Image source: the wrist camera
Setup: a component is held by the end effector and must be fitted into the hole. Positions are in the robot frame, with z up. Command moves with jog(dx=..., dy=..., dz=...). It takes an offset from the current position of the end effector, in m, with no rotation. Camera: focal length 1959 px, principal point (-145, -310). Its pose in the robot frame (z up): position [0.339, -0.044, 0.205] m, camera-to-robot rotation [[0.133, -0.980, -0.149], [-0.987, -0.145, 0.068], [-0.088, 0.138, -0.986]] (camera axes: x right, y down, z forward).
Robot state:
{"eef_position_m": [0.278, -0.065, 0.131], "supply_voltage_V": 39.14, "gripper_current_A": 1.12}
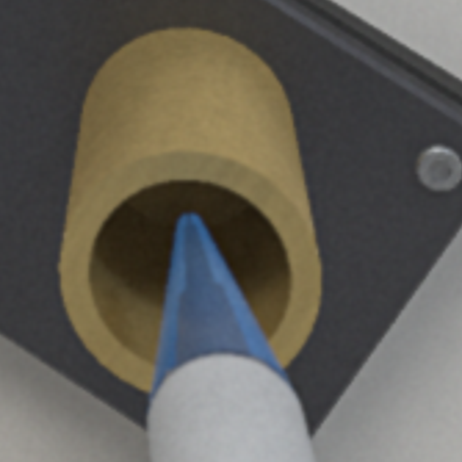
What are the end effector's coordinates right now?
[0.278, -0.065, 0.131]
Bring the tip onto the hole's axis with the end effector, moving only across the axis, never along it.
jog(dx=-0.005, dy=-0.001, dz=0.000)
